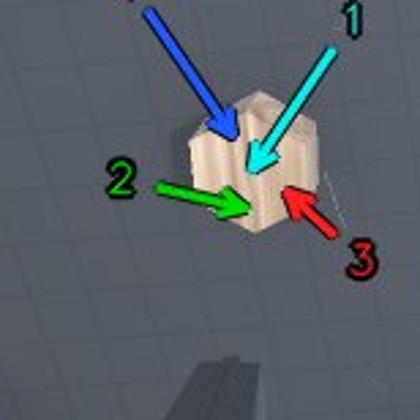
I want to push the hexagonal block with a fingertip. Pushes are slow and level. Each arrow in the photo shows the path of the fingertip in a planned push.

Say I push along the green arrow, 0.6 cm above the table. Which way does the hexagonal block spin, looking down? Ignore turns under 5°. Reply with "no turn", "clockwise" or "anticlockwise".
anticlockwise
